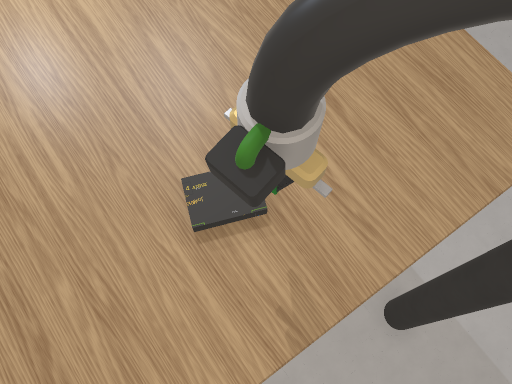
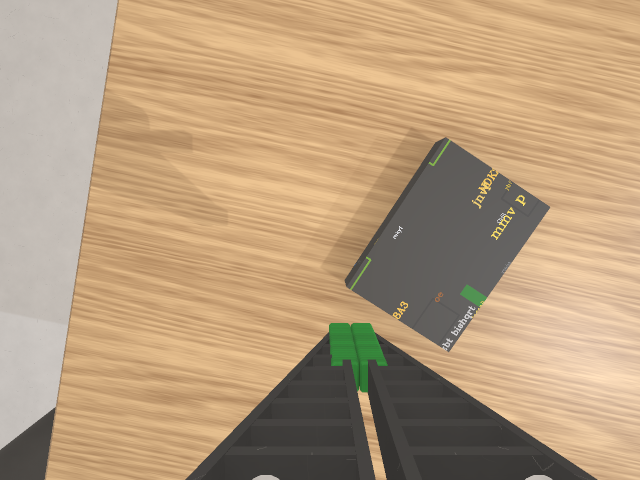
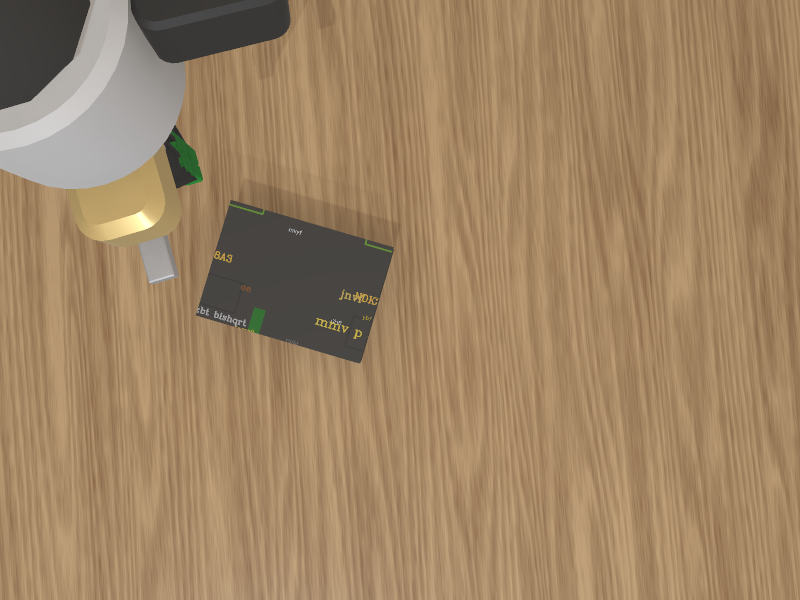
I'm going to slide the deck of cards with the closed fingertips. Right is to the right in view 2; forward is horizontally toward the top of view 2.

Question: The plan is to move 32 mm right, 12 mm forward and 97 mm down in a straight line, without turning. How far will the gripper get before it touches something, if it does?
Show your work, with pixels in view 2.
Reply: Path of the gripper's tip: [350, 334] to [392, 259]
Height above the table: 87 mm to -10 mm
After 73 mm, a finger hits the deck of cards at [386, 267].
Answer: About 73 mm
